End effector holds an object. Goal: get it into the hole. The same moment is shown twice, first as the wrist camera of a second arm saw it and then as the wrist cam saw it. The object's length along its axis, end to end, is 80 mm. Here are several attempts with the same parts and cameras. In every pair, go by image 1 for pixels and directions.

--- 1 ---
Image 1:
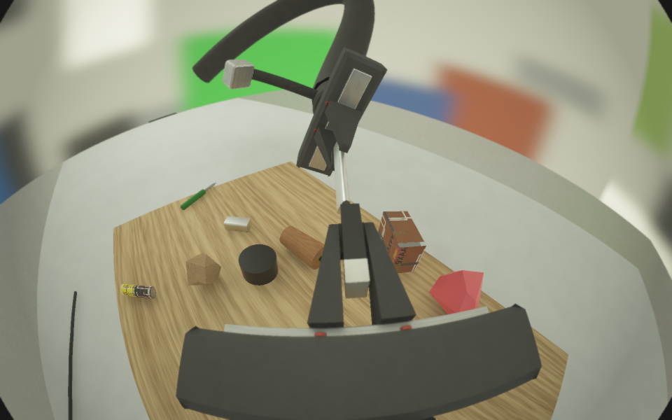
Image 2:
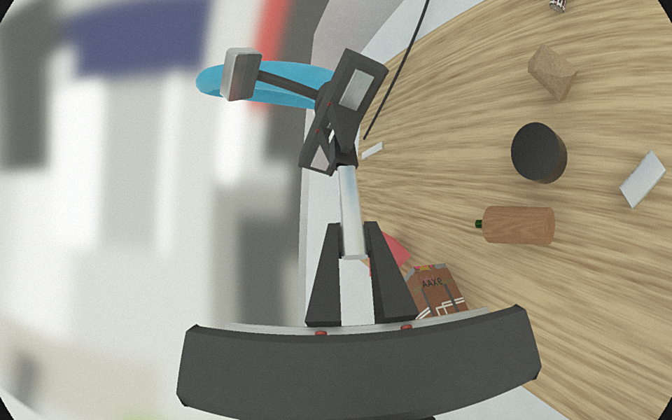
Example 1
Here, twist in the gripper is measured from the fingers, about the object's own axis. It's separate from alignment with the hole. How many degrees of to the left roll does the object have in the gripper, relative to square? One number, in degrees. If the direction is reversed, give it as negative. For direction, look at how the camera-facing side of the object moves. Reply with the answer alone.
0
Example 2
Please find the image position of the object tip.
(343, 207)
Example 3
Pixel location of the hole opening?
(349, 214)

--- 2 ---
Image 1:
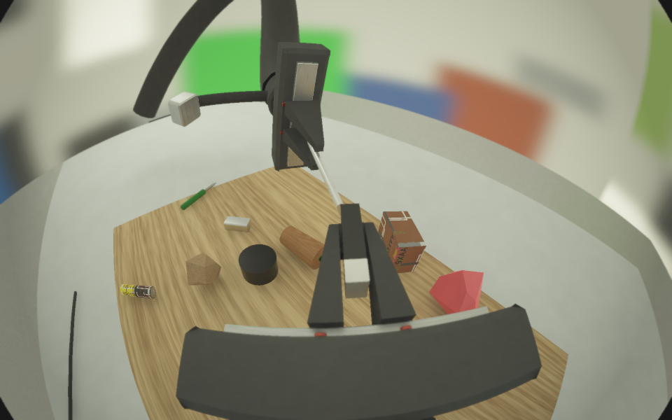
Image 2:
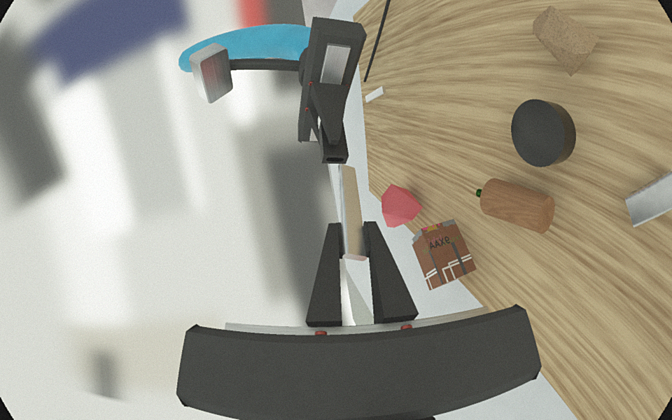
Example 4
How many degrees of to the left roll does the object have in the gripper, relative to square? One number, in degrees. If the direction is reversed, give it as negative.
22
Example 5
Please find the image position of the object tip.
(341, 209)
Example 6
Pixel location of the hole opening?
(349, 214)

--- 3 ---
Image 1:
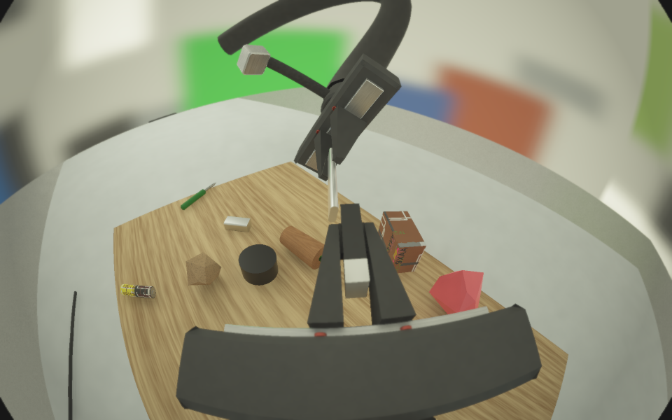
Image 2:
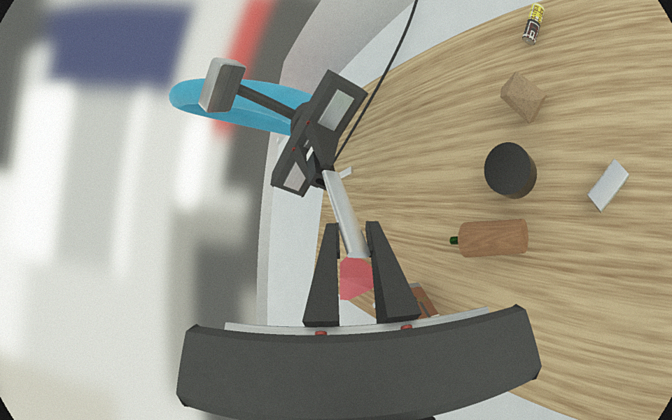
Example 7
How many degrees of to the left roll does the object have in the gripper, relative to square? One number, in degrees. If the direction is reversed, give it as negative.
22
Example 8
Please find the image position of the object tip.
(333, 214)
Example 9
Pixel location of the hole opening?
(349, 214)

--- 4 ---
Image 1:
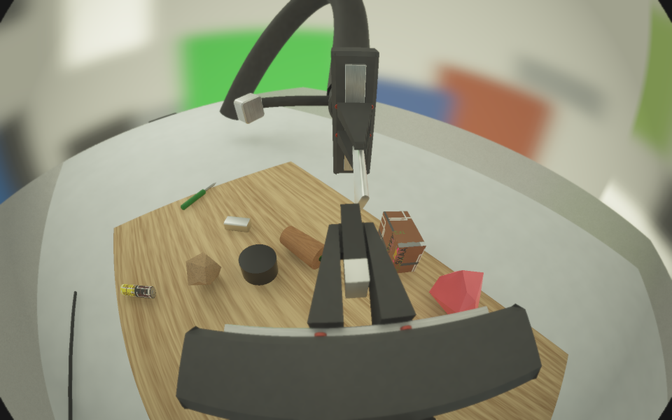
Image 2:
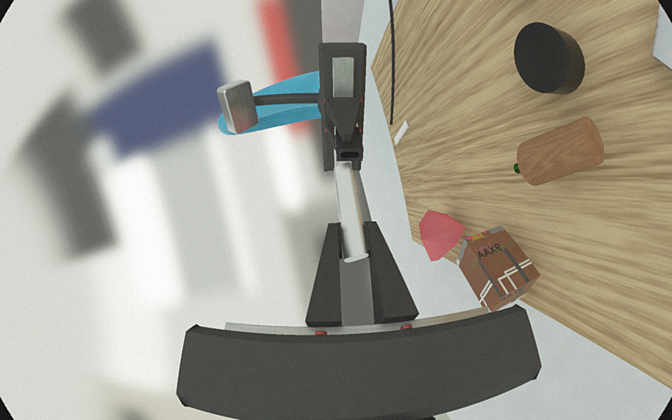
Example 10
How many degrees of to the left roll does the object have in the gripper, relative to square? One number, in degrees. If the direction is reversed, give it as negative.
-23
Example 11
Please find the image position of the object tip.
(362, 203)
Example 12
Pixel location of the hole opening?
(349, 214)

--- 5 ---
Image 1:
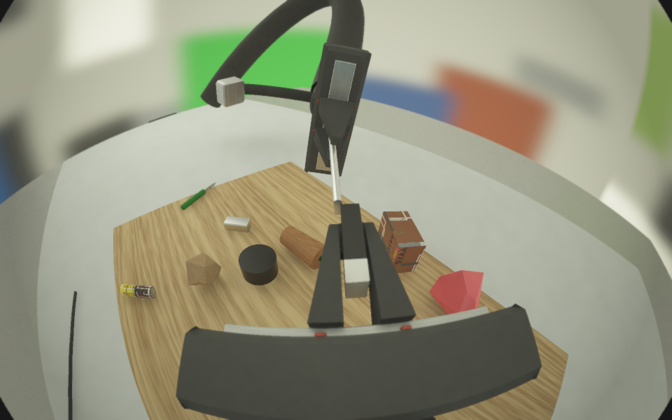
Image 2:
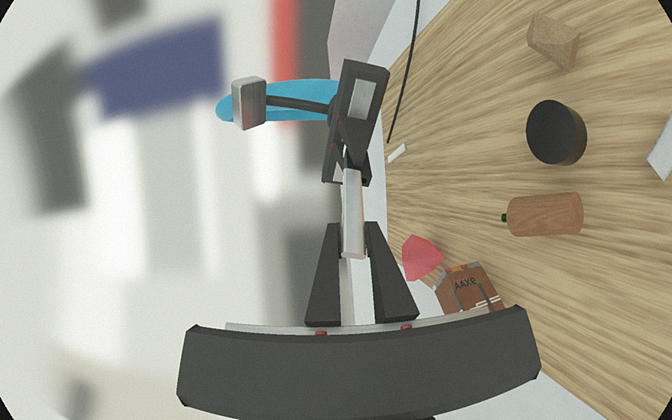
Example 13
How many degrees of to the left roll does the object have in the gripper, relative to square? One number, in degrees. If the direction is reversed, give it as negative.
14
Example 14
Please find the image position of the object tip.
(338, 207)
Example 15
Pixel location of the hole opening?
(349, 214)
